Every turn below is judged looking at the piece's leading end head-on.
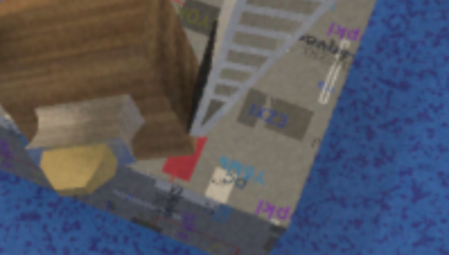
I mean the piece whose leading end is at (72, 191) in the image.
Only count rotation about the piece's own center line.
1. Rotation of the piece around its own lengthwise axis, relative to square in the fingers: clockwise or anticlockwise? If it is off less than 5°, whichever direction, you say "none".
Anticlockwise
